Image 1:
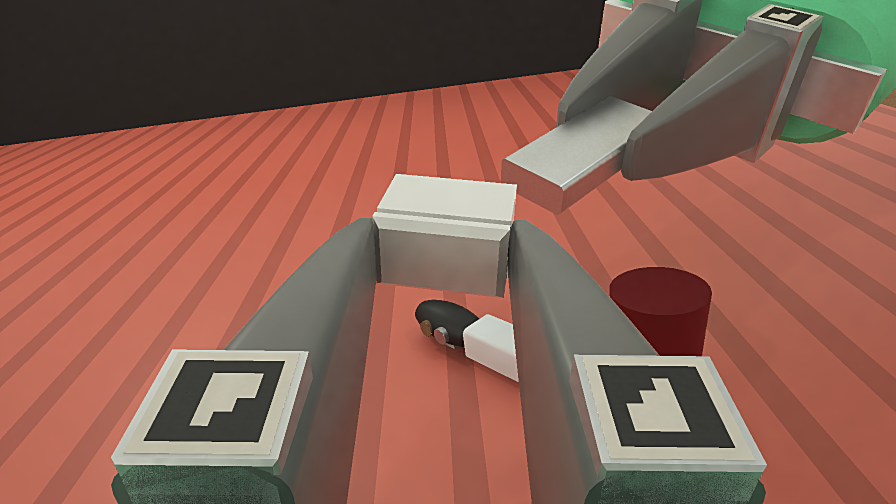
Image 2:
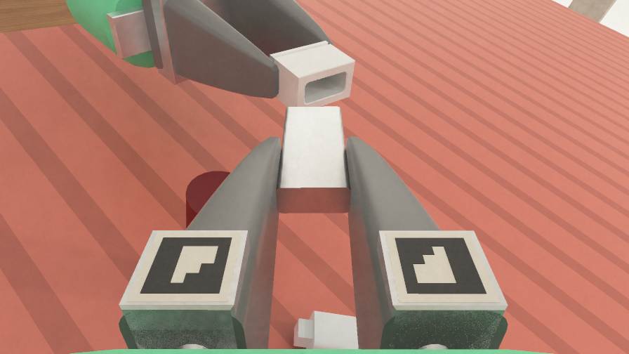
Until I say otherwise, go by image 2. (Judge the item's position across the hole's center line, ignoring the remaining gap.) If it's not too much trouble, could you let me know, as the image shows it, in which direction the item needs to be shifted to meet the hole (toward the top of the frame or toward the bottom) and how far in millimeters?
Toward the top of the frame, 13 mm

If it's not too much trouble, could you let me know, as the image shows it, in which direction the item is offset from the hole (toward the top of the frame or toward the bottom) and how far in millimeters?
Toward the bottom of the frame, 13 mm

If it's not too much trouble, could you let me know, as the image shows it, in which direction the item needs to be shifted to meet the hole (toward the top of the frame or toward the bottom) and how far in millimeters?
Toward the top of the frame, 13 mm

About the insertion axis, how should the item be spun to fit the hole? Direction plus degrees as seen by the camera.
CW 2°

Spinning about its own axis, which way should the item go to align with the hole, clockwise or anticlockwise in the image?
It should go clockwise.

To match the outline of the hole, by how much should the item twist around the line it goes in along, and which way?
Clockwise, 2°.

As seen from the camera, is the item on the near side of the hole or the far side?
near

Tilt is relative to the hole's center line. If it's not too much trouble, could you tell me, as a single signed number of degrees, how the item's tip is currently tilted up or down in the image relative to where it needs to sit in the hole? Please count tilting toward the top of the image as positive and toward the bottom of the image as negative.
+19°

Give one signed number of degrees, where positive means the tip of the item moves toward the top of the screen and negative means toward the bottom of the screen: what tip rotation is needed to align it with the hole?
-19

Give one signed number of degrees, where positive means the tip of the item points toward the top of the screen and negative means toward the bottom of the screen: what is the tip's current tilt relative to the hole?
19

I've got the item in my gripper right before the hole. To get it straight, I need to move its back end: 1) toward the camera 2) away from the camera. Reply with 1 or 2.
2
